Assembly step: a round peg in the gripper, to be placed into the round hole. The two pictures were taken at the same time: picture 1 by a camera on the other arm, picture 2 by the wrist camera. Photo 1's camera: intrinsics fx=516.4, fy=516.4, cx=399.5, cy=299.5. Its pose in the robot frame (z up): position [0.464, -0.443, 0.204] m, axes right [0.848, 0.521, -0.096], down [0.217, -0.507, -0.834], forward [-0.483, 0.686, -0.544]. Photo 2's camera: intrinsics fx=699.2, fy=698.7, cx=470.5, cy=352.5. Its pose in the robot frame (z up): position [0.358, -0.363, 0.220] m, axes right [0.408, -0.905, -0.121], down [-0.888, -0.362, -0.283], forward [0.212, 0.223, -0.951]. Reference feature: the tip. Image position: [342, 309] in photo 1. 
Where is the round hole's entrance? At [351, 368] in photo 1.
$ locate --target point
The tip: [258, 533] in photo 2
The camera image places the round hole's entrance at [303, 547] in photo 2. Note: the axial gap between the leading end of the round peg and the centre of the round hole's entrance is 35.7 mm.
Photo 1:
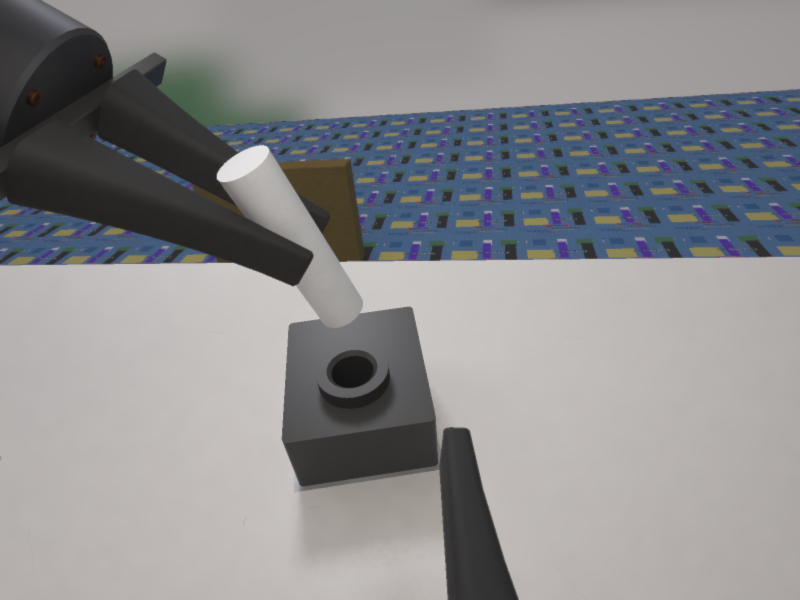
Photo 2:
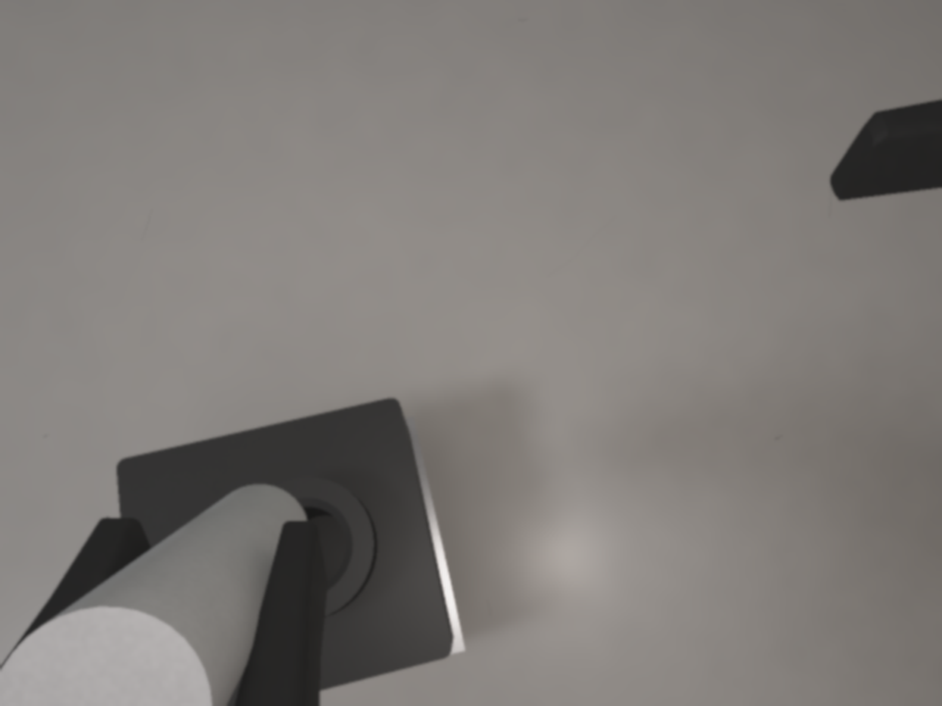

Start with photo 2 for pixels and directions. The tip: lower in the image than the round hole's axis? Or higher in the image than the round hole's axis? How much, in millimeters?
Higher, 0.7 mm
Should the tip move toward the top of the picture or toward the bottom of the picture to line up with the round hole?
Down
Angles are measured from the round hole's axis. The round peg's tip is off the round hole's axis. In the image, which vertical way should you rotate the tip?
Down
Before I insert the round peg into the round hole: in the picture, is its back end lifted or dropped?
Dropped
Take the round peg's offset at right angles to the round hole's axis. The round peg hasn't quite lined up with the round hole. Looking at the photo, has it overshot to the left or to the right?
It has overshot to the left.
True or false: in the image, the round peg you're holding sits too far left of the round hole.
True
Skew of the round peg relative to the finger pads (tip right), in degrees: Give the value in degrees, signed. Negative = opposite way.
-6
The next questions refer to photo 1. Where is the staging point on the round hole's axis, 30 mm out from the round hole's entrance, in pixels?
[342, 321]
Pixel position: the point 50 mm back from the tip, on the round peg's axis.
[281, 220]
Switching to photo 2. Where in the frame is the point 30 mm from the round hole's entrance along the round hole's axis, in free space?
[272, 539]
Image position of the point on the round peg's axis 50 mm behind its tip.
[182, 621]
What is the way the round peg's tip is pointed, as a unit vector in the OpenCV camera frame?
[-0.11, 0.04, 0.99]
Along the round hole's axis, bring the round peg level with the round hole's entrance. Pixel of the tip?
[298, 544]
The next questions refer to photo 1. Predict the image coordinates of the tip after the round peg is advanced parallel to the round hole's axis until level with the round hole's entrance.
[353, 366]
